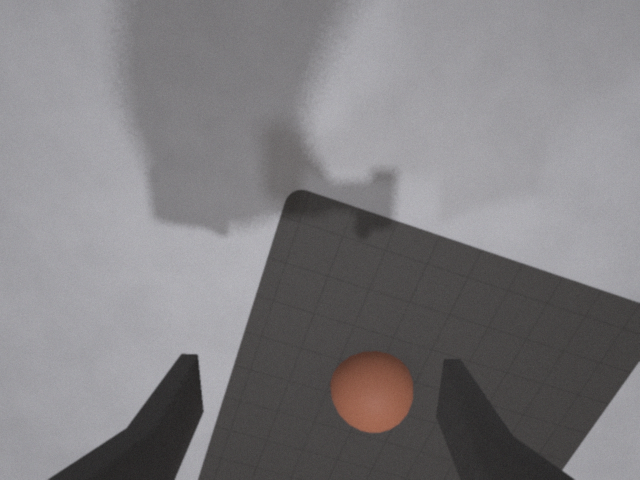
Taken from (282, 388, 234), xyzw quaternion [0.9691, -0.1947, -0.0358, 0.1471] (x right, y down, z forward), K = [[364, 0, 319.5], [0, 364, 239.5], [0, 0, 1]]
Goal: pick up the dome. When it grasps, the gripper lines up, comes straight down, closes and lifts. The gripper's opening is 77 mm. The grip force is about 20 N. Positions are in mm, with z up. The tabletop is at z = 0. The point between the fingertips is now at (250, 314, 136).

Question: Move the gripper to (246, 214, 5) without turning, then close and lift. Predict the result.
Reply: It's held firmly, and lifts cleanly.
